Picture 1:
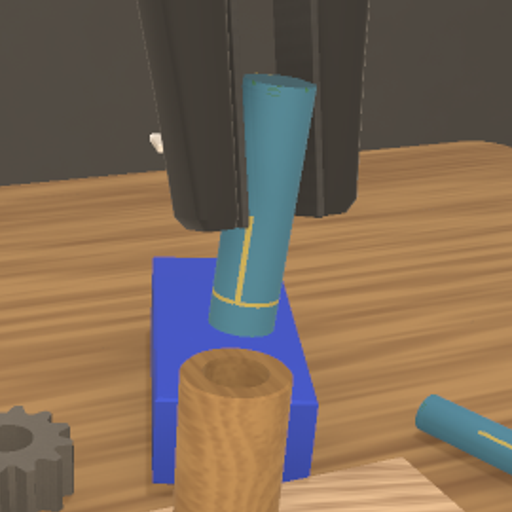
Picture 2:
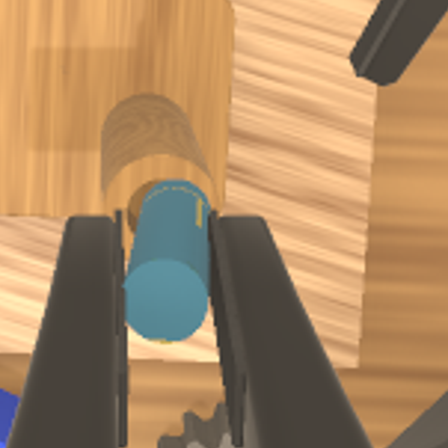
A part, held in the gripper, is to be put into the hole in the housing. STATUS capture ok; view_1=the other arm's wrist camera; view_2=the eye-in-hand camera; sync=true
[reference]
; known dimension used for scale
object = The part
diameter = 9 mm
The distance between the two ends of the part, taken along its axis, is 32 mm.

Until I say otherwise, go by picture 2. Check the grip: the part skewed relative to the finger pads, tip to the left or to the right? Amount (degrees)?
Right, 6°
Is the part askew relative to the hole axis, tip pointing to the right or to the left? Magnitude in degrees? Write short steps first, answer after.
Tip at (176, 213)
30 mm back along its center line: (165, 296)
If it were straight, that would be at (195, 291)
The difference has a component of 30.5 px to the left
At about 9.7 px/mm, that's 30.5 / 9.7 = 3.1 mm
Its back end leans asin(3.1 / 30) = 6° that way, so its tip points to the right
Final answer: Right, 6°
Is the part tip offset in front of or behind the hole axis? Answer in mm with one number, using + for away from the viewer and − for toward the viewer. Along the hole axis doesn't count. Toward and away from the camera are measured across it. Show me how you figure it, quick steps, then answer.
Picture 2: tip at (176, 213), hole at (161, 214)
Picture 1: tip at (240, 324), hole at (236, 372)
Let g be the gap along the axis, d the offset away from picture 2's camera, and s the offset to the right in picture 2
s ≈ 1.9 mm
In picture 2 it looks 0.2 mm out along the axis: 0.27 g + 0.96 d - 0.02 s = 0.2
In picture 1 it looks 6.5 mm out along the axis: 0.89 g + 0.33 d - 0.31 s = 6.5
Solving: g = 8.8 mm, d = -2.2 mm
Final answer: -2.2
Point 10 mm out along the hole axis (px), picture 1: (241, 306)
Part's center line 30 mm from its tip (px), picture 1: (278, 93)
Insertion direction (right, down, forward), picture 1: [-0.03, 0.85, 0.53]
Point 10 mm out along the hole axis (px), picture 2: (166, 235)
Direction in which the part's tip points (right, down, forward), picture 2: [0.10, -0.11, 0.99]
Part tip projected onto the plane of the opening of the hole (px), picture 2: (171, 195)
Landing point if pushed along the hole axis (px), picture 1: (236, 381)
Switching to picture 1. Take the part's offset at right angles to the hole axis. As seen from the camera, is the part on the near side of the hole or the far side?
near
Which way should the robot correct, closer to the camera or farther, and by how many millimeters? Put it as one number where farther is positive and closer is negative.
+2.8 mm
